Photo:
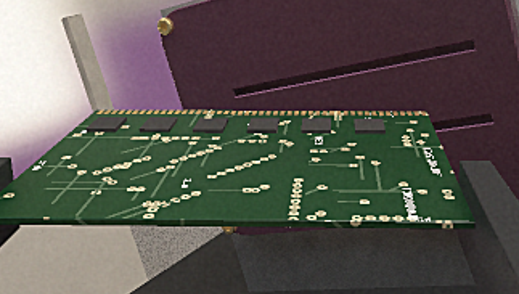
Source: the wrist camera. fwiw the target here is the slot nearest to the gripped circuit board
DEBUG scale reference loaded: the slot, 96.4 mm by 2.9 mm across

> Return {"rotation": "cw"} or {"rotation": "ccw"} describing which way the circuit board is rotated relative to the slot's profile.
{"rotation": "cw"}

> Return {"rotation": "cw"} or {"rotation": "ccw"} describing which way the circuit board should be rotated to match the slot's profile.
{"rotation": "ccw"}

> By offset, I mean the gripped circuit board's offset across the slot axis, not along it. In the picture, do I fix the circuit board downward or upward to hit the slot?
Fix it downward in the picture.

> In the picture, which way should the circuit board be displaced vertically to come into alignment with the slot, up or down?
Down

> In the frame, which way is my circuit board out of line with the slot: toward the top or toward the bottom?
top

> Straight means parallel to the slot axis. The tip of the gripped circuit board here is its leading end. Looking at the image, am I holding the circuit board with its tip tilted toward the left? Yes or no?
Yes

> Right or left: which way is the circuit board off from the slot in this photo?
It's off to the left.

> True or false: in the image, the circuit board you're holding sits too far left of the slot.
True

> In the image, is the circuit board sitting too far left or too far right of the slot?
Left
